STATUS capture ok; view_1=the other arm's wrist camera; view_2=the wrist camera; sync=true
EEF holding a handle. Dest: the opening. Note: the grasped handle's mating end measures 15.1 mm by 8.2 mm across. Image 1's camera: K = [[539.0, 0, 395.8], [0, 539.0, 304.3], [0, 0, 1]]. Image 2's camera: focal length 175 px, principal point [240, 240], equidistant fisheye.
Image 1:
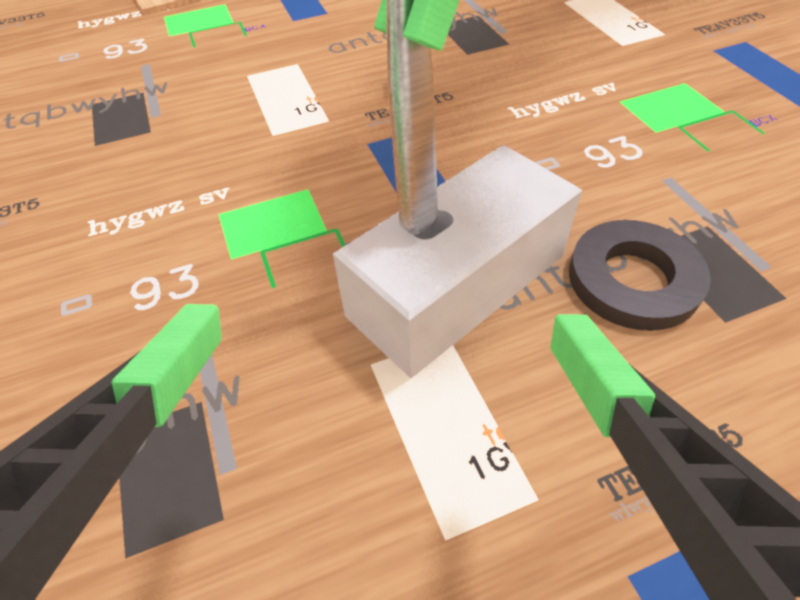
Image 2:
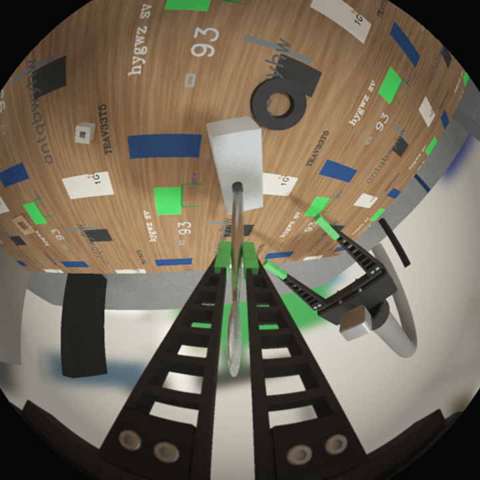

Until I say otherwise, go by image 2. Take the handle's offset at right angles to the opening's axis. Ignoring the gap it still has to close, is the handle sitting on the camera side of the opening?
No

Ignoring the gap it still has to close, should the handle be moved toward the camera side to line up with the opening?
Yes

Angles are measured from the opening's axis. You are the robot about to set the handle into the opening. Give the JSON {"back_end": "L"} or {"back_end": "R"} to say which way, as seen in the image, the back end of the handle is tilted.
{"back_end": "L"}

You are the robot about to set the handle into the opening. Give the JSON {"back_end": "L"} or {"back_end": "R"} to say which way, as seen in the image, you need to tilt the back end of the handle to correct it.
{"back_end": "R"}

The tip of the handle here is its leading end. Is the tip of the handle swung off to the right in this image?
Yes.

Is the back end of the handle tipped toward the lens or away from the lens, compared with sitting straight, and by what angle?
Toward the lens, 9.1°

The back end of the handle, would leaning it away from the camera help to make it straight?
Yes

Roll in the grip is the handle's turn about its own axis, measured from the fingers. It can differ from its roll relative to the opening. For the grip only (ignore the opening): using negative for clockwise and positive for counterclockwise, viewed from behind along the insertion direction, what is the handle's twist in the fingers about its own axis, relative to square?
10.0°

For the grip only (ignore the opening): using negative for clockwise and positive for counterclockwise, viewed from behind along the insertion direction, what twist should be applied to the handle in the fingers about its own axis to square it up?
-10.0°
